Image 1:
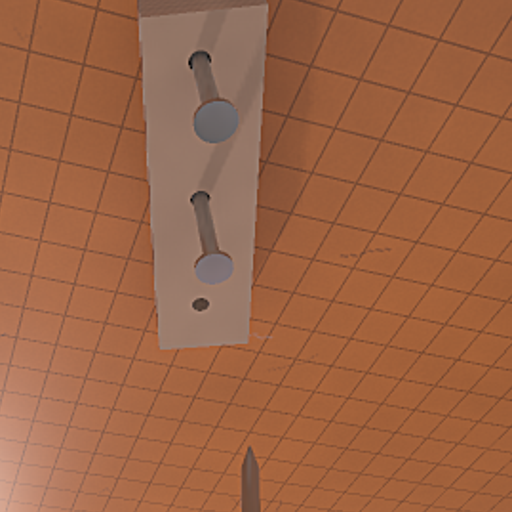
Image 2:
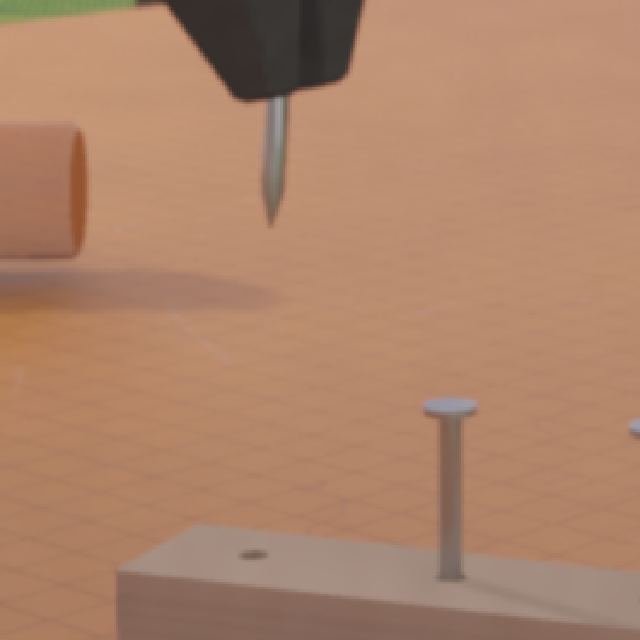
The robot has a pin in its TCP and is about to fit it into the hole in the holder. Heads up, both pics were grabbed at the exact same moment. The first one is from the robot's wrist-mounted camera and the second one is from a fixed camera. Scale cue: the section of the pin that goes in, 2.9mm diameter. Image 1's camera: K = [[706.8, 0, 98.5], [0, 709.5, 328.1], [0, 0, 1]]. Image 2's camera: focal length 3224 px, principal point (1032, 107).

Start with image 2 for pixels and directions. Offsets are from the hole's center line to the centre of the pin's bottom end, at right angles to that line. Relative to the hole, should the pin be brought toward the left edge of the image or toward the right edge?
It should be brought toward the left edge.

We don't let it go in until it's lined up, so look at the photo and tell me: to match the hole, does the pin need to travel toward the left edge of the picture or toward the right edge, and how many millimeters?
Toward the left edge, 2.7 mm

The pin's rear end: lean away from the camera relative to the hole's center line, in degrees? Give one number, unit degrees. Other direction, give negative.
7

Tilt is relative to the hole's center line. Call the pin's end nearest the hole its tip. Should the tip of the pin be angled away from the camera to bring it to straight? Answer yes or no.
yes

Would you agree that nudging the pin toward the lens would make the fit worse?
Yes

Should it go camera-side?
No.

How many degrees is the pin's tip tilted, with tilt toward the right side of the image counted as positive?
-4°

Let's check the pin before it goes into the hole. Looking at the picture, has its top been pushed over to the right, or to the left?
Right
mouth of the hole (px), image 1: (200, 304)
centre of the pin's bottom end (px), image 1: (249, 446)
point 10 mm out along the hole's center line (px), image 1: (206, 336)
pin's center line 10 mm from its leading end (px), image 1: (250, 497)
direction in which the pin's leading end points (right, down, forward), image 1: [0.14, -0.68, 0.72]
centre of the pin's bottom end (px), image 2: (270, 228)
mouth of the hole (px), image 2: (253, 555)
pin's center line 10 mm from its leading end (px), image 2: (275, 144)
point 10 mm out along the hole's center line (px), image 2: (251, 476)
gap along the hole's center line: 42.2 mm
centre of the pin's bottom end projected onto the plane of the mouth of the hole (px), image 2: (275, 567)
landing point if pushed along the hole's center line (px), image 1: (217, 285)

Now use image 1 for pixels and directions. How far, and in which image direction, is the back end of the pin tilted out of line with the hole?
8° to the left
